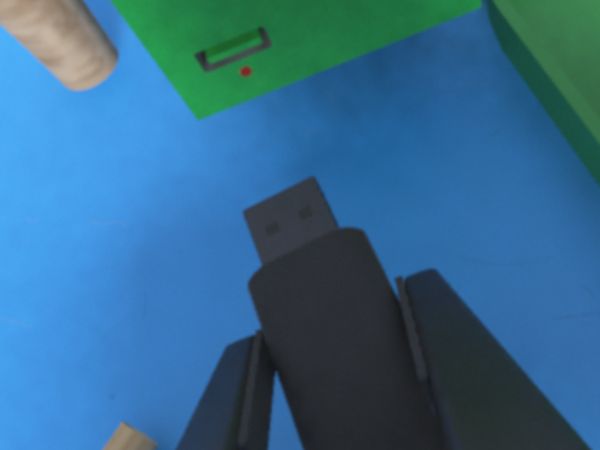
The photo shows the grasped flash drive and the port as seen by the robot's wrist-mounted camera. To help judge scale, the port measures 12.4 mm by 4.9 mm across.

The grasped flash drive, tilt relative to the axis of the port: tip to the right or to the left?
left
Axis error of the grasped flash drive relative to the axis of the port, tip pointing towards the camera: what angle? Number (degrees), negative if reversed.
-2
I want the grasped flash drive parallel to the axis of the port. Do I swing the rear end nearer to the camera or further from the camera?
further
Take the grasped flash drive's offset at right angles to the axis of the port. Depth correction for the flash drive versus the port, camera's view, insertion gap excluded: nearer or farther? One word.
nearer
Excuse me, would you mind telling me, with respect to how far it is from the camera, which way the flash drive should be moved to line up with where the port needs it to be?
Nearer the camera
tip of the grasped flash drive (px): (282, 199)
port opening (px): (233, 50)
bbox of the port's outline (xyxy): [192, 25, 273, 73]
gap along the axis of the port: 26.6 mm
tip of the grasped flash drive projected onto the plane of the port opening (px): (251, 79)
